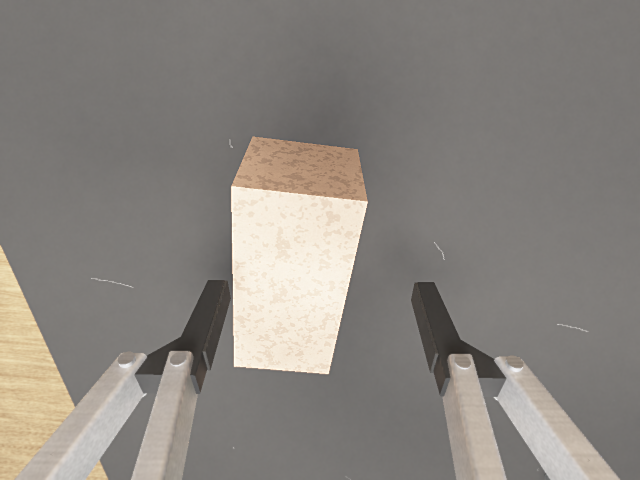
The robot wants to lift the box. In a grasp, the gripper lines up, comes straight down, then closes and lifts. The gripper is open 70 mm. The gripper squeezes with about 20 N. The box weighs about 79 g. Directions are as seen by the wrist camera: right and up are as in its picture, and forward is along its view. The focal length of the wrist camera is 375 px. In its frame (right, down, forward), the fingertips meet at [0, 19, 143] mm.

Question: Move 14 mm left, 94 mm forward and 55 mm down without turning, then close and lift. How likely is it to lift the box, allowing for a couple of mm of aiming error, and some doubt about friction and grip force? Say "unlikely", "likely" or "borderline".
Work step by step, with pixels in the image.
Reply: Open fingertips: [242, 356] and [353, 357]
Their height above the table: 32 mm
Way in: clear.
Between the pads: nothing. They close 9 mm to the side of it.
Answer: unlikely
